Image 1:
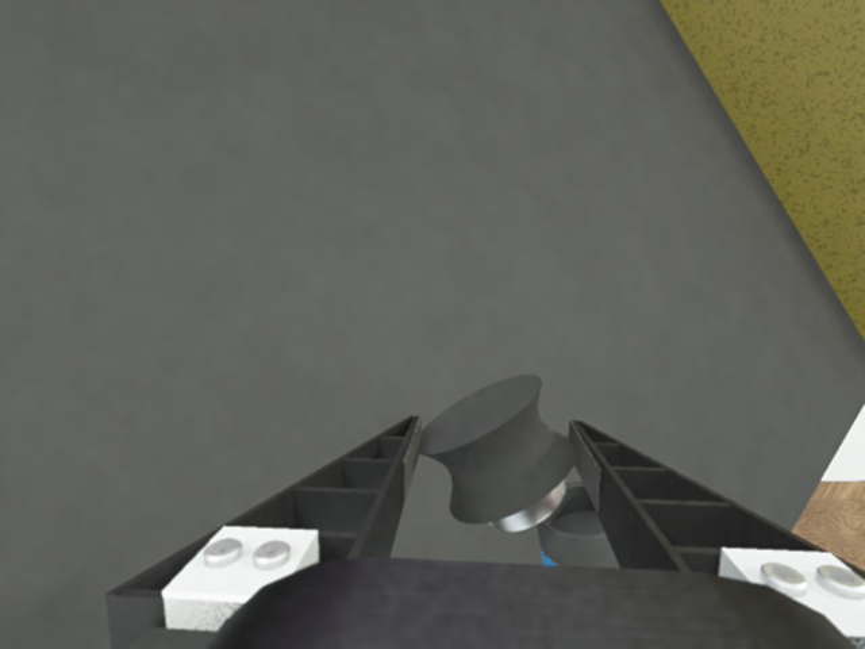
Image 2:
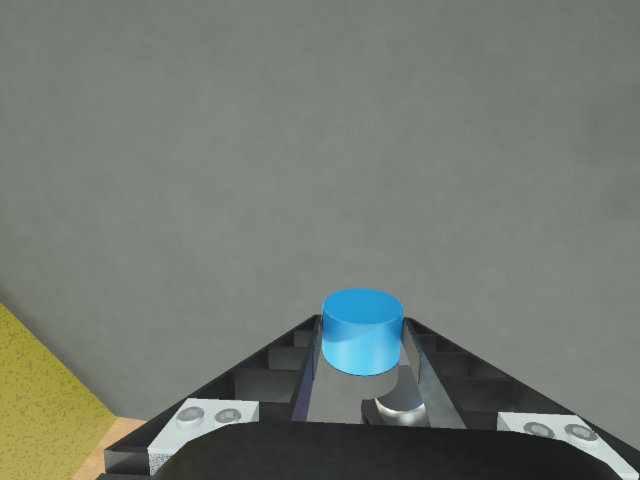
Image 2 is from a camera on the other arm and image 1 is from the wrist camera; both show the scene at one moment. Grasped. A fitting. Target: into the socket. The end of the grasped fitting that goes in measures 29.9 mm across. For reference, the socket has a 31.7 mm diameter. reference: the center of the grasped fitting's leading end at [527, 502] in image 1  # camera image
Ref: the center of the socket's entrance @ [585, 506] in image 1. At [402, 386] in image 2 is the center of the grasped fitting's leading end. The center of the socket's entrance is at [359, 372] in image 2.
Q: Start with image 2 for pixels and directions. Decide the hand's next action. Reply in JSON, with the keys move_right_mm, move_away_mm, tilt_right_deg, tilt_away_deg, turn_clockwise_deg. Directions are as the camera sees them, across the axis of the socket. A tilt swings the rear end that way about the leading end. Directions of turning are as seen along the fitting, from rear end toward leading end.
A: {"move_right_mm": -21.0, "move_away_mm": -4.7, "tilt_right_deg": -15, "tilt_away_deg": -10, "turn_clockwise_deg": 0}

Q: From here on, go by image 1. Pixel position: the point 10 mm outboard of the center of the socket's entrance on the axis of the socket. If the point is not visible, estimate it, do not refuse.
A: [581, 480]

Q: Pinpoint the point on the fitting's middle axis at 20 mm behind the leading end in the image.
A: [499, 453]

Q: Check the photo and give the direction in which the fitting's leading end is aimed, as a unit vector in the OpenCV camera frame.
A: [0.48, 0.87, 0.10]

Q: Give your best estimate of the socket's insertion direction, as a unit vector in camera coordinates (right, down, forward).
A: [0.19, 0.97, 0.13]

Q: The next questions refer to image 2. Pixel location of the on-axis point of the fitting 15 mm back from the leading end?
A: [407, 407]

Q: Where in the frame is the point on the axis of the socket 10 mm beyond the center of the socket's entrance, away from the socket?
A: [359, 389]

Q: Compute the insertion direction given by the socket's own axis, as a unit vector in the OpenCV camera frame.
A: [0.01, -0.96, -0.29]

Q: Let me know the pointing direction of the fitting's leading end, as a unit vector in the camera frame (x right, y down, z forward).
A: [-0.28, -0.88, -0.38]

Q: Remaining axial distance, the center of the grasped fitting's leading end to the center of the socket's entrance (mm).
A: 8.6 mm

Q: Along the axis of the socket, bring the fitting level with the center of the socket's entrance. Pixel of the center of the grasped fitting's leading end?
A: [403, 372]

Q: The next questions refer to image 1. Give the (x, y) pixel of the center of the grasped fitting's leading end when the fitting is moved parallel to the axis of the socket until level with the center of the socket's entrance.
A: [531, 525]

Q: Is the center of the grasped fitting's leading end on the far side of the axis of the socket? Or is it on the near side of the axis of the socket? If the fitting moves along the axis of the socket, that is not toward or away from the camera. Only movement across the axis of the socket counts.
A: near side

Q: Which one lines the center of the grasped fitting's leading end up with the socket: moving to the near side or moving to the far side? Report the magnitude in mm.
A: 8.8 mm to the far side
